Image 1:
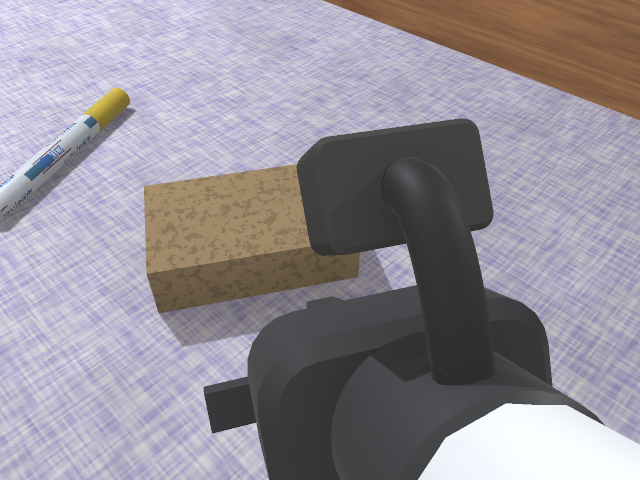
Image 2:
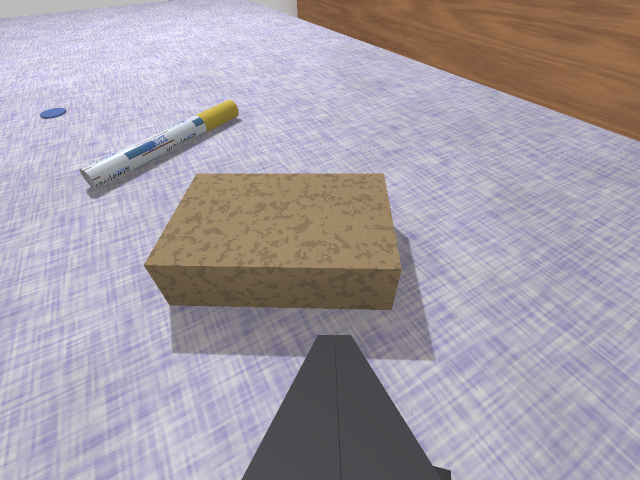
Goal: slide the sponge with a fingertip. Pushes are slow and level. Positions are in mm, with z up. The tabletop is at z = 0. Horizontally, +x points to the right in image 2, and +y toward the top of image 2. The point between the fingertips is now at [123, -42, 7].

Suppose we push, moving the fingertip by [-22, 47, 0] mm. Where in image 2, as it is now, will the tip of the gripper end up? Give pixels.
[288, 260]

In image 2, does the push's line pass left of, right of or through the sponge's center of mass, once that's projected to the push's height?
Through it

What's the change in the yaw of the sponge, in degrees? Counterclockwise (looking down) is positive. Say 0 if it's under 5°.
0
